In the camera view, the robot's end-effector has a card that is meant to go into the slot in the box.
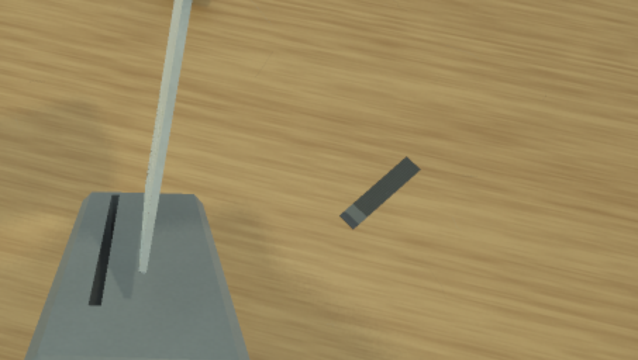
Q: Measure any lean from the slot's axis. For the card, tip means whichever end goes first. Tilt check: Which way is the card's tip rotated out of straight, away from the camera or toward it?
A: The tip is rotated 2.7° toward the camera.
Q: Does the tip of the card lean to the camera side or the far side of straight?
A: It leans to the camera side, by 2.7°.
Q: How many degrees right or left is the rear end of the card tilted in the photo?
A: 7.2° right.
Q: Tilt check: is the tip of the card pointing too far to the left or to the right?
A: left
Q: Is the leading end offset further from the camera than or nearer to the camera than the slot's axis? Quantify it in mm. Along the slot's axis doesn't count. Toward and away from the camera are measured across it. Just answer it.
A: 2.5 mm nearer
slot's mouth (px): (107, 236)
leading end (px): (145, 218)
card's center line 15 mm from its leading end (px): (161, 119)
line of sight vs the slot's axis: 71.7°
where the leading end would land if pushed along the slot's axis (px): (144, 241)
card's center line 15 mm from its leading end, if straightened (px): (148, 119)
